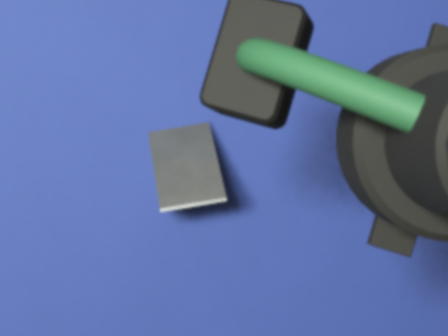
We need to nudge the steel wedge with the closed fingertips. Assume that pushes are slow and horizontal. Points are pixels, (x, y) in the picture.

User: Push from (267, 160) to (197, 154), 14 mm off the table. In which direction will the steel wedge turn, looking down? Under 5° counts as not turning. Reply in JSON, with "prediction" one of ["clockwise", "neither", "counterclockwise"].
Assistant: {"prediction": "counterclockwise"}
